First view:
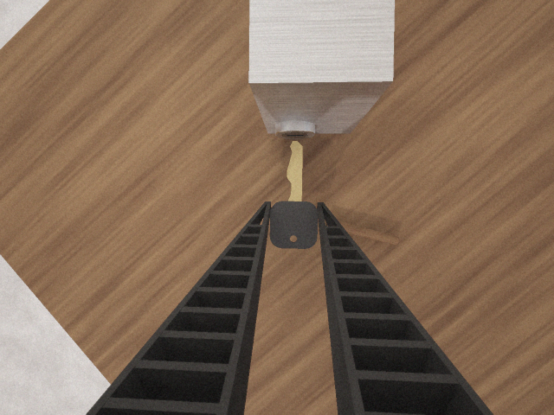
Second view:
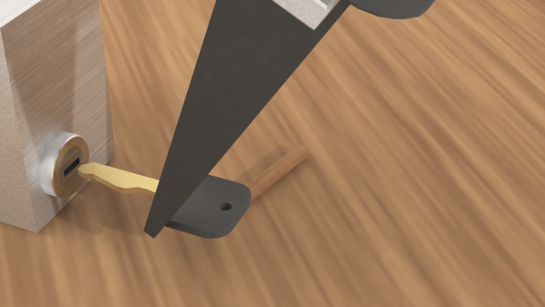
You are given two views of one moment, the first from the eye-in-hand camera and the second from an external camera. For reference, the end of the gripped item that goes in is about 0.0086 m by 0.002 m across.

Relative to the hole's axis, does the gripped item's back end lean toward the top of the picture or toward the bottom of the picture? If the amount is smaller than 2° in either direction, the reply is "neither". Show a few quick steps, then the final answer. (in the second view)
Tip at [79, 169]
50 mm back along its center line: [213, 207]
If it were straight, that would be at [213, 206]
The difference has a component of 0.2 px toward the bottom of the picture
At about 3.16 px/mm, that's 0.2 / 3.16 = 0.1 mm
Its back end leans asin(0.1 / 50) = 0° that way
Answer: neither
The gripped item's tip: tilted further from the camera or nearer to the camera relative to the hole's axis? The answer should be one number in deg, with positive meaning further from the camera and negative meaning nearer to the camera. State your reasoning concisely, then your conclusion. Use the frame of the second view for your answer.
If it were straight, the gripped item would be seen about 60° from end-on
It's seen about 60° from end-on
Its back end leans 60 - 60 = 0°
Answer: 0
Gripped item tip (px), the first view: [294, 141]
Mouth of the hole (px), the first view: [295, 135]
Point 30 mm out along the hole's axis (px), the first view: [294, 189]
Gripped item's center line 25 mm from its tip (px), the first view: [294, 186]
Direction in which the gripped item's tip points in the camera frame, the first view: [0.01, -1.00, -0.02]
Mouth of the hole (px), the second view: [71, 167]
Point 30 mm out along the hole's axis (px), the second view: [149, 188]
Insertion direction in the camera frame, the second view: [-0.92, -0.23, 0.32]
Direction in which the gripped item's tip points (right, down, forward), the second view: [-0.92, -0.23, 0.32]
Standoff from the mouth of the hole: 3.3 mm
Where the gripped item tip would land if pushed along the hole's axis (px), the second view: [71, 167]
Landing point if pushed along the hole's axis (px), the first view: [295, 135]
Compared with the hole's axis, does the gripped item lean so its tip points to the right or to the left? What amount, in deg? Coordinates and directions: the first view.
0°
